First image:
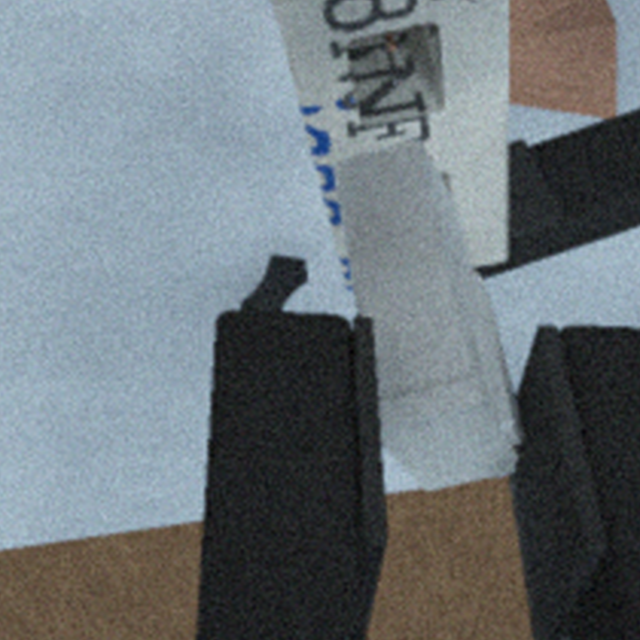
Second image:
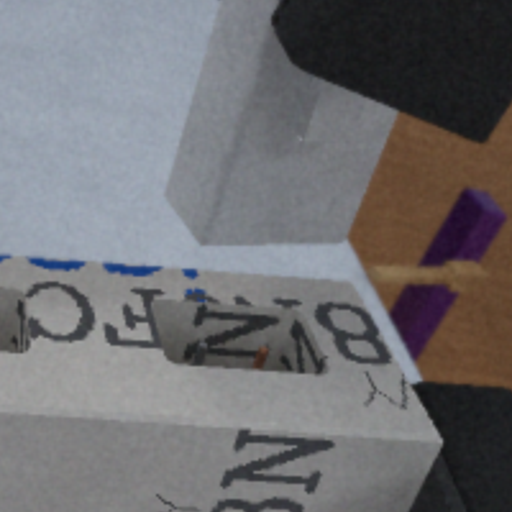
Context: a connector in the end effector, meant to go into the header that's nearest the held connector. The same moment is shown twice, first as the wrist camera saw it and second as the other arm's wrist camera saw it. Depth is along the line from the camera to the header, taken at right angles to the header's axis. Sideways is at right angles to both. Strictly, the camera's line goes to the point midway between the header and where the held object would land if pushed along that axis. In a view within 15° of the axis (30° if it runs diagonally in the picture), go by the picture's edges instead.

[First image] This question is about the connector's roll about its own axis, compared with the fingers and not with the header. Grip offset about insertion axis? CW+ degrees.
-24.5°

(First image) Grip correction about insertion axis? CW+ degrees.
+24.5°

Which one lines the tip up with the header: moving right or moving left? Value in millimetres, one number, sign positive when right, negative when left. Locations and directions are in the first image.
+2.5

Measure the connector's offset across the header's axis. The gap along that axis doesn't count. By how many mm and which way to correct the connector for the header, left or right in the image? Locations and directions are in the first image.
2.5 mm right

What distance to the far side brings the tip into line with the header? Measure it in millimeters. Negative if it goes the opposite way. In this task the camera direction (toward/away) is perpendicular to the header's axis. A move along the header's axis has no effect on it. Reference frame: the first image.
-0.8

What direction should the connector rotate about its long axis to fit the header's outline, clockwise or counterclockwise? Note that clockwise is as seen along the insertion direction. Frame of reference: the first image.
Clockwise

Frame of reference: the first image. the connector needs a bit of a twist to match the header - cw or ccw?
cw

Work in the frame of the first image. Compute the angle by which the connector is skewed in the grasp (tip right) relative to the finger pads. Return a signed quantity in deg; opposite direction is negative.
-7.0

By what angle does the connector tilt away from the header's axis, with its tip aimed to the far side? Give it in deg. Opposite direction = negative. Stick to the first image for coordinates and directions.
+2.7

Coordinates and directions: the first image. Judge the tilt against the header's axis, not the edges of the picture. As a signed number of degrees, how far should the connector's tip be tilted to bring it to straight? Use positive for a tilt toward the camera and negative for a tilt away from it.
+2.7°
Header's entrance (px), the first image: [397, 77]
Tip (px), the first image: [398, 188]
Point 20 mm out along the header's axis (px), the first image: [442, 254]
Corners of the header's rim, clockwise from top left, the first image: [344, 40], [439, 20], [445, 110], [360, 128]
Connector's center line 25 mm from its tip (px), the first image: [451, 446]
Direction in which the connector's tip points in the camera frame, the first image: [-0.08, -0.77, 0.64]
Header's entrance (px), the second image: [237, 335]
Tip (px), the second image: [252, 219]
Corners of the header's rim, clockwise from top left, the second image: [148, 298], [301, 309], [333, 375], [166, 363]
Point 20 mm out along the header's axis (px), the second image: [294, 161]
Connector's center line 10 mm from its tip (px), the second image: [284, 125]
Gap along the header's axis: 11.9 mm
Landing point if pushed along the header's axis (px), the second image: [221, 317]
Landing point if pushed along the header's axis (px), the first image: [374, 87]
